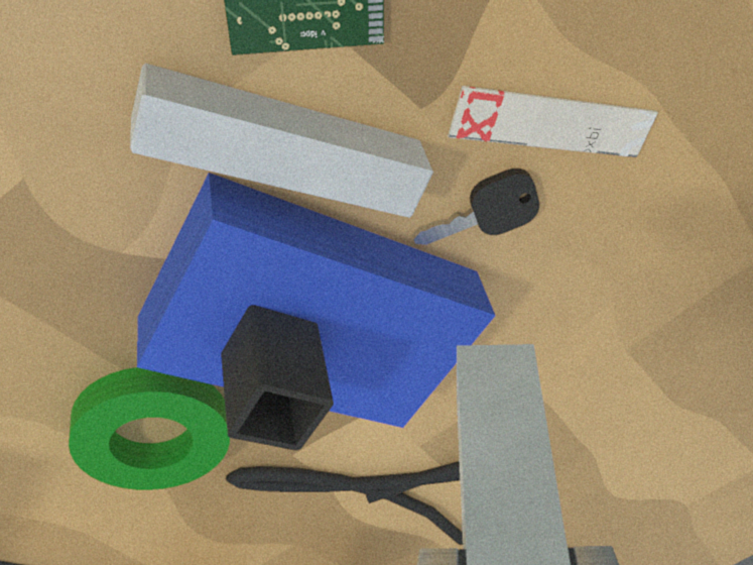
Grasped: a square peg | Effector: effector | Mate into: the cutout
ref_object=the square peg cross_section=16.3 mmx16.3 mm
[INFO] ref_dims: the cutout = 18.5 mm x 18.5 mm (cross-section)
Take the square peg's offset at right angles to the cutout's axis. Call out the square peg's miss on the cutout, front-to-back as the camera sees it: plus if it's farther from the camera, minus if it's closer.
-41.5 mm
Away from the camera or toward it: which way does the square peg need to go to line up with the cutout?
away
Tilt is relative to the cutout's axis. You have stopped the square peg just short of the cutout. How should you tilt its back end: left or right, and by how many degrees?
Right, 12°
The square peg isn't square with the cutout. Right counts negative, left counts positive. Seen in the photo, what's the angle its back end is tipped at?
12°
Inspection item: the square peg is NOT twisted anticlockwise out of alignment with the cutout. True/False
False
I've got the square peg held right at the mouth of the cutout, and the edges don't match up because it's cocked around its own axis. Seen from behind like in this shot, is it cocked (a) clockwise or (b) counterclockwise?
b
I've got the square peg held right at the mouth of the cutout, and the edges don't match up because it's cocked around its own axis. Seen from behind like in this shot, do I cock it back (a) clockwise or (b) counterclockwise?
a
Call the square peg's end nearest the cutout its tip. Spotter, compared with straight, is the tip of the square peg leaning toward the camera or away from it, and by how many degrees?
Away from the camera, 9°
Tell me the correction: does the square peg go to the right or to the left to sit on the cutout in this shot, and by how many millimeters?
To the left, 53.5 millimeters
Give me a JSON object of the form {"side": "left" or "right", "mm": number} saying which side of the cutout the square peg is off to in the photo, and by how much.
{"side": "right", "mm": 53.5}
